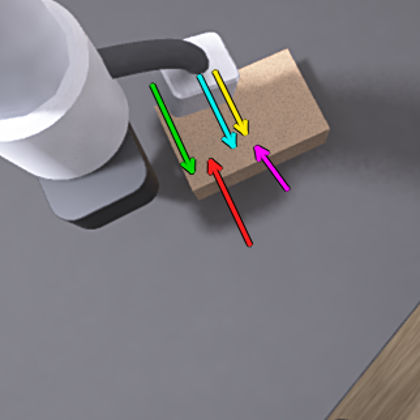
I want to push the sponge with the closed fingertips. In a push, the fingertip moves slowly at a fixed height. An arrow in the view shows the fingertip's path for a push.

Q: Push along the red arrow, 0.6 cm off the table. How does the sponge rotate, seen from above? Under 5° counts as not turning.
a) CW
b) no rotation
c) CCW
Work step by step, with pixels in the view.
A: The push goes from (249, 244) to (210, 161).
In the view, it goes mostly up.
The center of mass is at (242, 125). Projected to the push's height, it's at (243, 129).
The push's line passes left of the center of mass.
Pushing up, left of the center of mass, turns it clockwise.
Answer: a
